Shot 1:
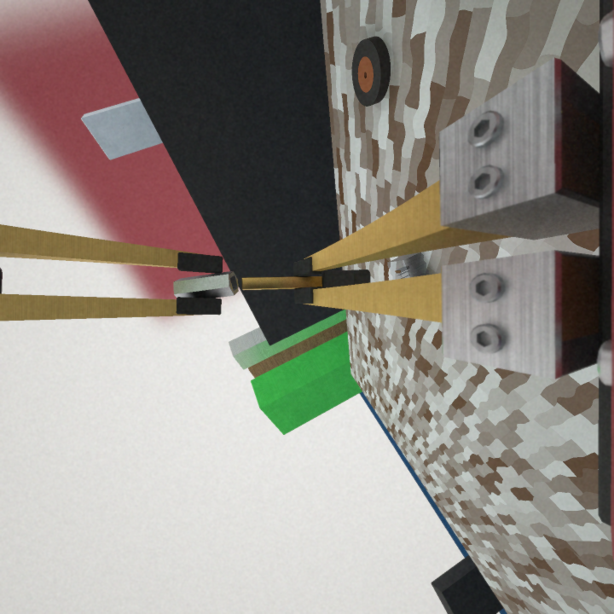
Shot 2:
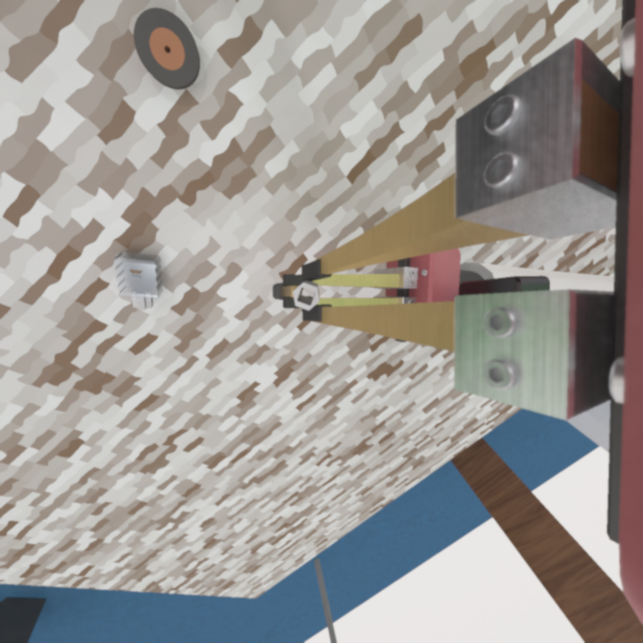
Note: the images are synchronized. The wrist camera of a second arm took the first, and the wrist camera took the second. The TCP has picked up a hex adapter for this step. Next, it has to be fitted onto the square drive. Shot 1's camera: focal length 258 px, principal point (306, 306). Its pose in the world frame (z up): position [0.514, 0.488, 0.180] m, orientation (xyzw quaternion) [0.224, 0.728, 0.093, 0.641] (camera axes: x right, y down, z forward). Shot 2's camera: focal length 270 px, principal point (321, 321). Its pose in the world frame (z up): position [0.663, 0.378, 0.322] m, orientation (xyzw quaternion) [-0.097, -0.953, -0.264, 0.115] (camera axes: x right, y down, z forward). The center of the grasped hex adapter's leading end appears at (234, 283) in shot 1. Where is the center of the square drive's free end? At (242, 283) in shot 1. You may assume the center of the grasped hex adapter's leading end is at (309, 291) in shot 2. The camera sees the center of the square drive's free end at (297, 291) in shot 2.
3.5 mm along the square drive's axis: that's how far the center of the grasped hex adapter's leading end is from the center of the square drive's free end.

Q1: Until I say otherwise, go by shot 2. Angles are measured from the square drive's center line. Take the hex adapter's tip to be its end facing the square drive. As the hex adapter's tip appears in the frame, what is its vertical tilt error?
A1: Tip tilted up
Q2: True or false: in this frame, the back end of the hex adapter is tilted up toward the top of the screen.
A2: False
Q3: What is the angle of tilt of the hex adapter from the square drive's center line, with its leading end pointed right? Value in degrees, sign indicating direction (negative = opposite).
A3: 16
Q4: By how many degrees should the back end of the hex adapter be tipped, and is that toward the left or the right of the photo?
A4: 16°, toward the right.
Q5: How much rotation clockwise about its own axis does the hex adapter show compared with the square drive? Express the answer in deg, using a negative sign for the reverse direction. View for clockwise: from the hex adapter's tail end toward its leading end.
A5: 19
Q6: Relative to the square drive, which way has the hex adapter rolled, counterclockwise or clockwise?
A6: clockwise
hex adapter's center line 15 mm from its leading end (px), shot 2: (307, 293)
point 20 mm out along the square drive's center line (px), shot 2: (305, 291)
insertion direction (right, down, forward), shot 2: [-0.28, -0.10, 0.95]
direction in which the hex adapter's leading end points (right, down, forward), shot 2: [0.00, -0.19, 0.98]
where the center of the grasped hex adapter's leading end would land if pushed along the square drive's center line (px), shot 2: (307, 291)
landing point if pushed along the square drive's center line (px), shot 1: (241, 282)
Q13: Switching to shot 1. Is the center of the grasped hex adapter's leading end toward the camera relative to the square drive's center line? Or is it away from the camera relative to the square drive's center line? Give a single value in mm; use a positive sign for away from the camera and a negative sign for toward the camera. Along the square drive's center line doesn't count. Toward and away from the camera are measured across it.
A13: -6.1
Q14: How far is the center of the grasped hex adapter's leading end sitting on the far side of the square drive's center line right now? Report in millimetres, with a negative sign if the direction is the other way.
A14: -6.1
